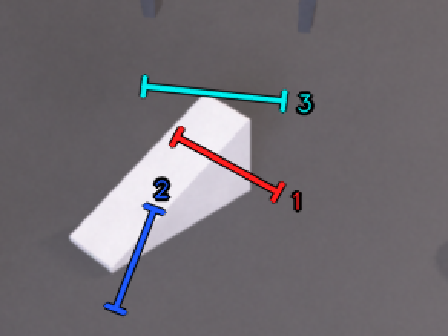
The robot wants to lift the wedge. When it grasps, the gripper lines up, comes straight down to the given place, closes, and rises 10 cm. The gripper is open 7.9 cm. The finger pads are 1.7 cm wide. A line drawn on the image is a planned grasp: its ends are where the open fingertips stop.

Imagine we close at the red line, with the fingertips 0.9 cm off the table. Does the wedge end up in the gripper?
Yes
